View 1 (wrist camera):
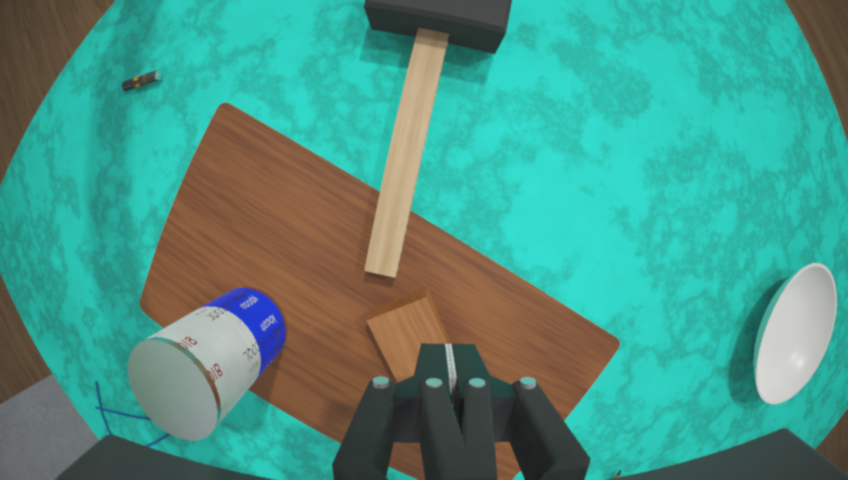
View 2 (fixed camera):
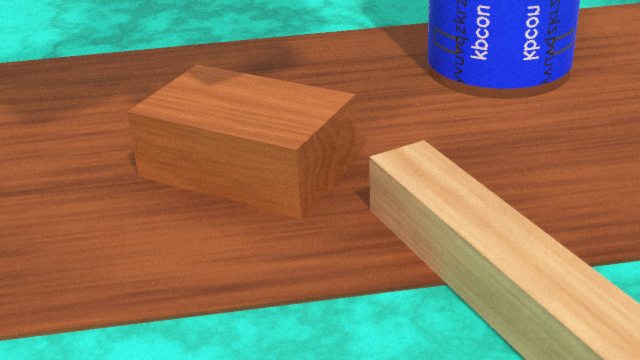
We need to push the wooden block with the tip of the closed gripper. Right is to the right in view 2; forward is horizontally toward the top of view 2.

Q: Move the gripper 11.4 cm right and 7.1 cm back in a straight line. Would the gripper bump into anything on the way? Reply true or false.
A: false
